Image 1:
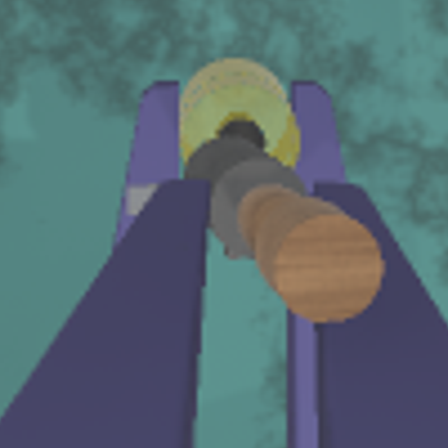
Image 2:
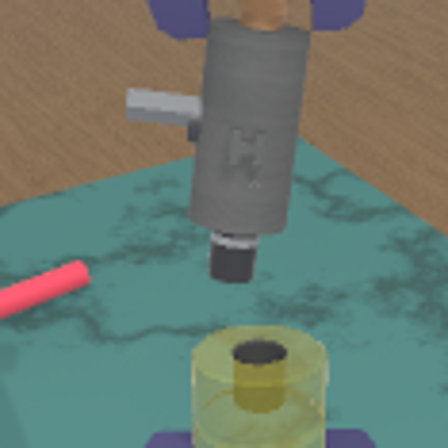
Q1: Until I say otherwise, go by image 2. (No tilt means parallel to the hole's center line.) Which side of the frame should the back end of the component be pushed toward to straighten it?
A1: Left
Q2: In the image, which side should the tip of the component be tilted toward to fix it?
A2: Right
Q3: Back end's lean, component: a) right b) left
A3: a
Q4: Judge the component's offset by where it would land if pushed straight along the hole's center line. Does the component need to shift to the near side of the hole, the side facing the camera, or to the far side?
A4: far
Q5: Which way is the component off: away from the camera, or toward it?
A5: toward
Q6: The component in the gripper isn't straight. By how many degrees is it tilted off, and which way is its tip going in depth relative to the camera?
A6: 5°, tip toward the camera
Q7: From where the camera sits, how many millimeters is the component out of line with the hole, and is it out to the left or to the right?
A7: 3.3 mm, to the left
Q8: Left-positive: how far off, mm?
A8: 3.3 mm
